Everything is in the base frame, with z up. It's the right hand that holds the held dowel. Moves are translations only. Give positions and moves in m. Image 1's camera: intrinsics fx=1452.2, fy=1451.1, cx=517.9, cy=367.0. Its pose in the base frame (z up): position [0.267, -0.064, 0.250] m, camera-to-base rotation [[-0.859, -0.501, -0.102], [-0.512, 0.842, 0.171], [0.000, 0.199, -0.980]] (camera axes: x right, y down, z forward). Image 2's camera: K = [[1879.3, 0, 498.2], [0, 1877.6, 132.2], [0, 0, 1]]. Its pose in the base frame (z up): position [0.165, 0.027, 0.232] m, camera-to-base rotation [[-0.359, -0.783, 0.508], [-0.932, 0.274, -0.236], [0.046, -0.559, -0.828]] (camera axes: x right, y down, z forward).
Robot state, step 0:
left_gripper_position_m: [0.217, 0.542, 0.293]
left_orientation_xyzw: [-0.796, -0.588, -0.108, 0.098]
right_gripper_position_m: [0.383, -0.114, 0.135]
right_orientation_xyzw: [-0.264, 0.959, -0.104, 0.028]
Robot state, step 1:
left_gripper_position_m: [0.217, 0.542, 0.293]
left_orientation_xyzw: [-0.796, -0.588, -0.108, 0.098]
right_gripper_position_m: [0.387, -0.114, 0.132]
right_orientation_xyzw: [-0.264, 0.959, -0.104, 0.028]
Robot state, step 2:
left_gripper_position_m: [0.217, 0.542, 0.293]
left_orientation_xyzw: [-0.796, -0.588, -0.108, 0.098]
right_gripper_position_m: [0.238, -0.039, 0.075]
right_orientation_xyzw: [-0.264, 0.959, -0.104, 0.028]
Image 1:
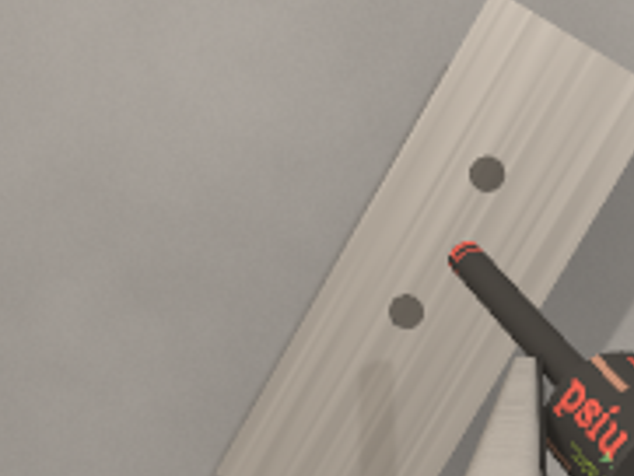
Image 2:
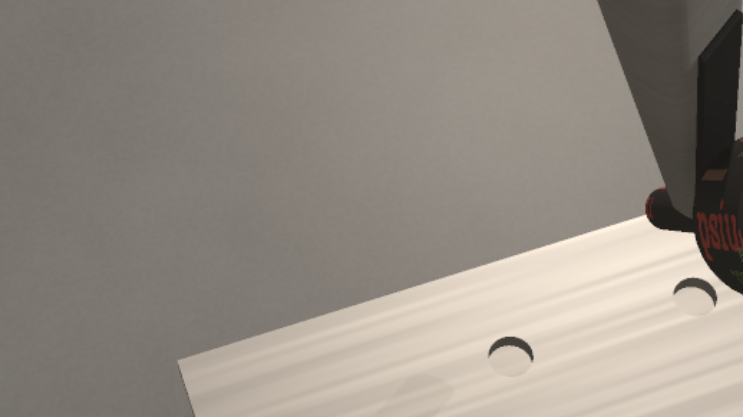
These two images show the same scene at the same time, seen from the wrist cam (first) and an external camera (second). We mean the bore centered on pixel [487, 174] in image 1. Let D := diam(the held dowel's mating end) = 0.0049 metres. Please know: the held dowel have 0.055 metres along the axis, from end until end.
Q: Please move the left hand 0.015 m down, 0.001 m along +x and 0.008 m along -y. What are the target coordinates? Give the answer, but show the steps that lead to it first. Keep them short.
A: Now at [0.217, 0.542, 0.293]
Move by [0.001, -0.008, -0.015]
x: 0.217 + 0.001 = 0.218
y: 0.542 - 0.008 = 0.534
z: 0.293 - 0.015 = 0.278
Final answer: [0.218, 0.534, 0.278]

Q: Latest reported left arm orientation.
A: [-0.796, -0.588, -0.108, 0.098]
